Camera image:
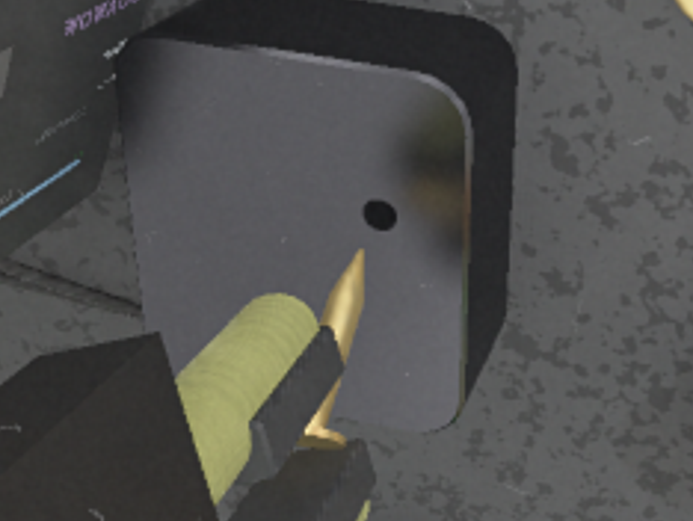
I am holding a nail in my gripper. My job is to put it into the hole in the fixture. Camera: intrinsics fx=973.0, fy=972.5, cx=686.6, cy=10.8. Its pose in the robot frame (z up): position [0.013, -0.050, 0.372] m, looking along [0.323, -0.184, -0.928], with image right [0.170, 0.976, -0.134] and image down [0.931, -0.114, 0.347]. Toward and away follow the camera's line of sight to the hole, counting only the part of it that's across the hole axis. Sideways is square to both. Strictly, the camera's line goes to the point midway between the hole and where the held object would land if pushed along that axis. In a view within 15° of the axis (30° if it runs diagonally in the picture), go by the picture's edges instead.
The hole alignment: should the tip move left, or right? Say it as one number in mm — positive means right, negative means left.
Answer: -1.2
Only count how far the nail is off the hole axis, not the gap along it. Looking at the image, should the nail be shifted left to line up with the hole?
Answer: Yes
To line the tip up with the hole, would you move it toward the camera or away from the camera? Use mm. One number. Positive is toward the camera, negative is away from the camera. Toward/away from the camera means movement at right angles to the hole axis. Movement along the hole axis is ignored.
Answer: +0.9
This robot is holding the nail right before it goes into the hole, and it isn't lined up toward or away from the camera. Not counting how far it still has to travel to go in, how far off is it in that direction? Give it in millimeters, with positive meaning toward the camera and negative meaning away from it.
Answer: -0.9 mm
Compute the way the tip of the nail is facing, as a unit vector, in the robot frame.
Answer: [-0.55, 0.09, -0.83]
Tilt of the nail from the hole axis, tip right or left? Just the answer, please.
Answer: left
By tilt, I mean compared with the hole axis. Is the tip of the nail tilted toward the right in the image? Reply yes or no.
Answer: no
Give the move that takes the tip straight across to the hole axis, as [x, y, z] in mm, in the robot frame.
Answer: [-1.5, -0.1, 0.0]
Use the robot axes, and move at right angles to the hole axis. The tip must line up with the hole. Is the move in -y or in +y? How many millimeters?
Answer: 0.1 mm -y
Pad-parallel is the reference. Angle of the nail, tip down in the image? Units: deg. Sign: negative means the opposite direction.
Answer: -42.5
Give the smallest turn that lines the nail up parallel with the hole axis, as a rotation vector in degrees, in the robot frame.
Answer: [-5, -34, 0]
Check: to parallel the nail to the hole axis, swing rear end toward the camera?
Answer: yes
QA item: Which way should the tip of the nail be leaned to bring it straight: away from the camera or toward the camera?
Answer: The tip should be leaned 27.8° away from the camera.
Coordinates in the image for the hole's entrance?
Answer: (379, 215)
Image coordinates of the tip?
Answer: (361, 249)
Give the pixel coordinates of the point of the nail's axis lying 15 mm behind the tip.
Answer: (331, 346)
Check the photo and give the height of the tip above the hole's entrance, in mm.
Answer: 7.7
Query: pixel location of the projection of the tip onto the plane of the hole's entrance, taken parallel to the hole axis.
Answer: (382, 222)
